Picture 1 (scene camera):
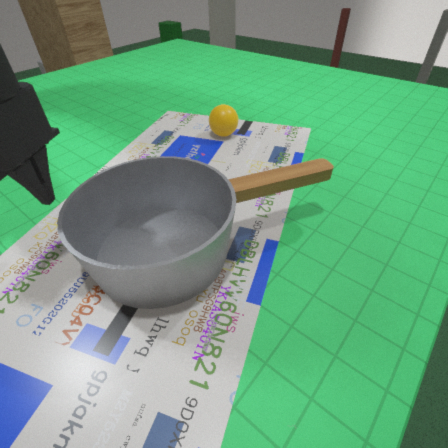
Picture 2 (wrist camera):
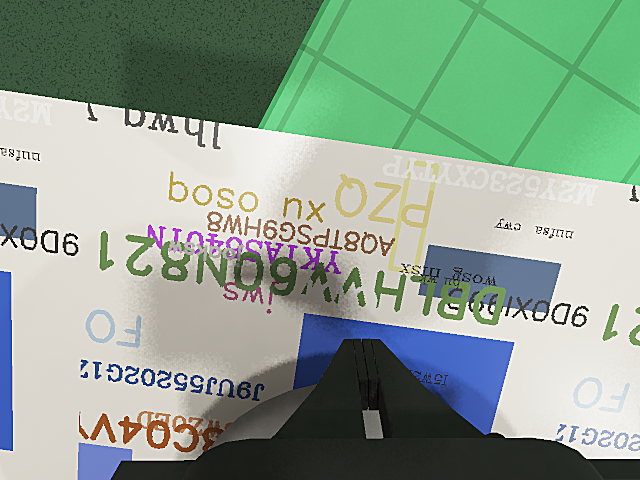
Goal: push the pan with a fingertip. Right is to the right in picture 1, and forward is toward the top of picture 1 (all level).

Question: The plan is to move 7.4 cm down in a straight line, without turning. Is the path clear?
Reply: No
